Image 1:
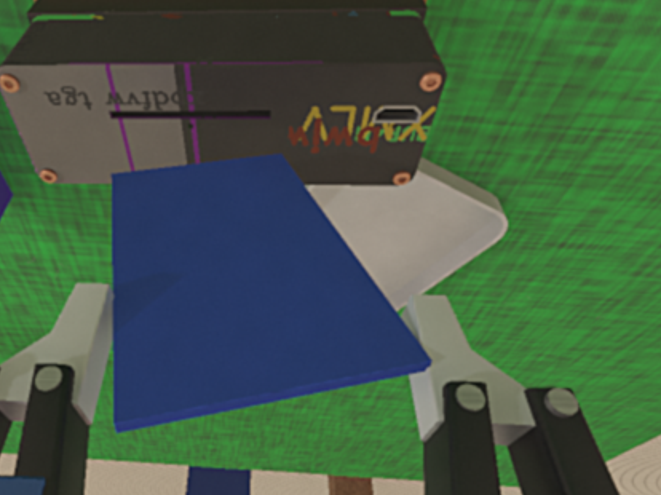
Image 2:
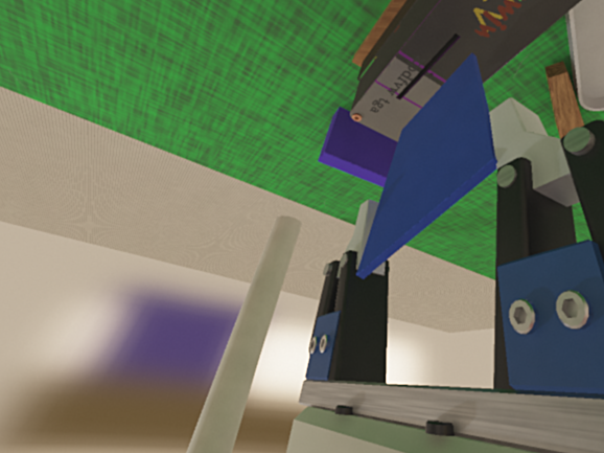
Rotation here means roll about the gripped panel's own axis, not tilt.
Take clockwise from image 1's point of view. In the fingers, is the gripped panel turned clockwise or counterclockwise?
counterclockwise

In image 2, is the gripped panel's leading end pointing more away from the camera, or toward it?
away

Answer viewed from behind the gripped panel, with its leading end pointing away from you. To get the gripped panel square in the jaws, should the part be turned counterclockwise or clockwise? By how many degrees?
clockwise, 2°
